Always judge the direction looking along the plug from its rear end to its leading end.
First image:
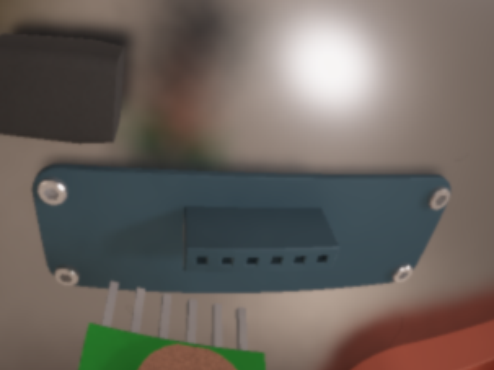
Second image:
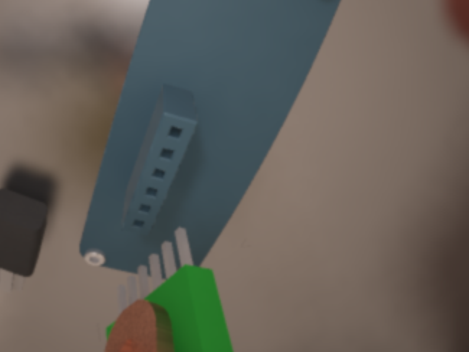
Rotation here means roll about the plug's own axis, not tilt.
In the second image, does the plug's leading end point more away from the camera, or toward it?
Away
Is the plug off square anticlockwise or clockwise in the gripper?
Anticlockwise
